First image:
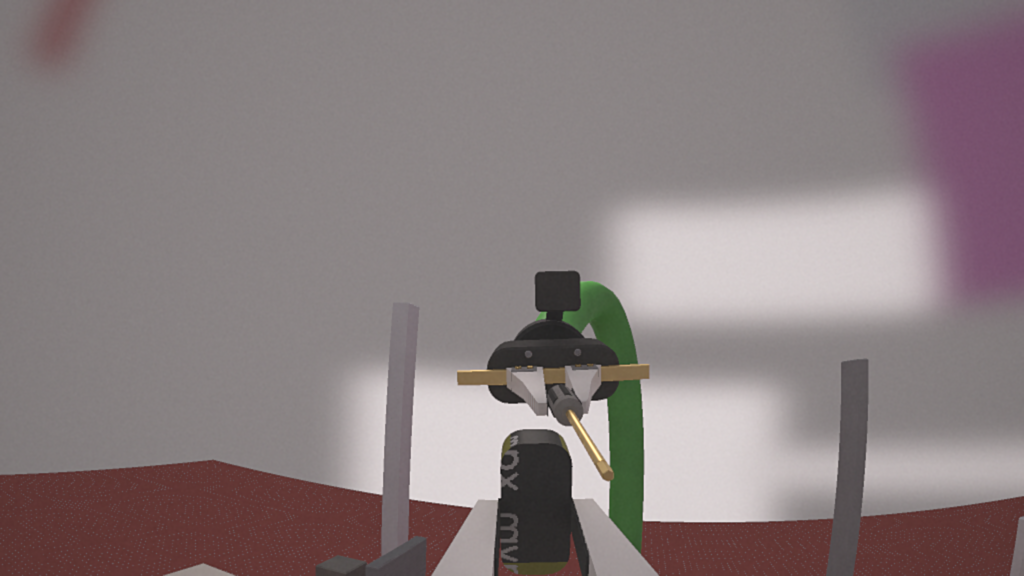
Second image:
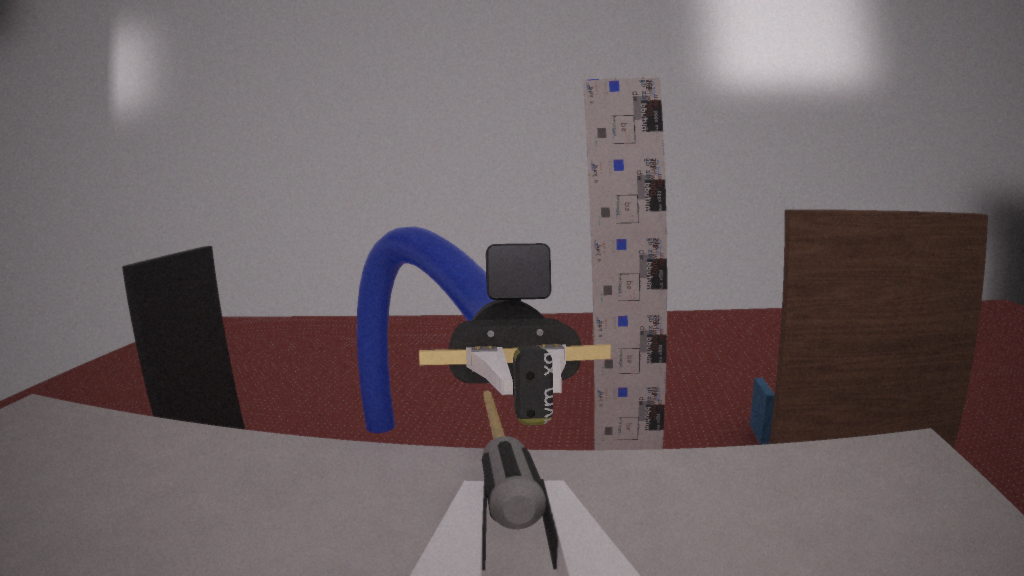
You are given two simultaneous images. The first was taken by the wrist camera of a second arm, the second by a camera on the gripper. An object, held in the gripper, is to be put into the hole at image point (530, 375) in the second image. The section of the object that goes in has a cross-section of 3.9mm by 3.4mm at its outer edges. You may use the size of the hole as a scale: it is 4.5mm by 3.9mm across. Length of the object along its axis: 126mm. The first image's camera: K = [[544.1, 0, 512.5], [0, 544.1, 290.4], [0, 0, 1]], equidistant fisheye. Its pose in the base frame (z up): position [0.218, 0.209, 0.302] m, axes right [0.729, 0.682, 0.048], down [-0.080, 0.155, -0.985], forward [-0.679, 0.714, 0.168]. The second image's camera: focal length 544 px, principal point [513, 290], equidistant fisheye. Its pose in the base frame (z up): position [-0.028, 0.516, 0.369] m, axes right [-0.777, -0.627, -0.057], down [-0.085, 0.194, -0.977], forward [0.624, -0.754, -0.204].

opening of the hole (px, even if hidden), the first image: [541, 469]
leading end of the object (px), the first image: [608, 476]
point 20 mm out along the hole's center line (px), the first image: [538, 448]
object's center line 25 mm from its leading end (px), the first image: [593, 452]
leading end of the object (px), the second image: [487, 394]
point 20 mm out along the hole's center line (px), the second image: [534, 384]
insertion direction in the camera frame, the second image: [-0.07, -0.03, 1.00]
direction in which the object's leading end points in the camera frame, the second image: [-0.10, -0.03, 0.99]
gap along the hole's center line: 9.7 mm
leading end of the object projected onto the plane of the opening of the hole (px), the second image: [486, 389]
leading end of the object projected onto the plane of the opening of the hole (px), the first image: [614, 487]

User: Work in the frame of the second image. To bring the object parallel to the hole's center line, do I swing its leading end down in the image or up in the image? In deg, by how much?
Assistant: 0°

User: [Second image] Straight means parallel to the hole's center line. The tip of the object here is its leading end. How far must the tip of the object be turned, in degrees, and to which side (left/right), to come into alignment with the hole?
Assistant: 2 degrees, right

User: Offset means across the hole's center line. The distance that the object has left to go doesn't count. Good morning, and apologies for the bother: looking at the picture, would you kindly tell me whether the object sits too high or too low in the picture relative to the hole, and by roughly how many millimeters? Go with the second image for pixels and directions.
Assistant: Too low, by 6.5 mm

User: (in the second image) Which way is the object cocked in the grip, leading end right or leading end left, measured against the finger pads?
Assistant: left

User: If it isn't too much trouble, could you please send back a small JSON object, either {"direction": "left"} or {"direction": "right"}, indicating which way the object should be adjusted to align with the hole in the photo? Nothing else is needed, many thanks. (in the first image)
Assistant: {"direction": "left"}

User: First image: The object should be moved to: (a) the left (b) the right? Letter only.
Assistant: a
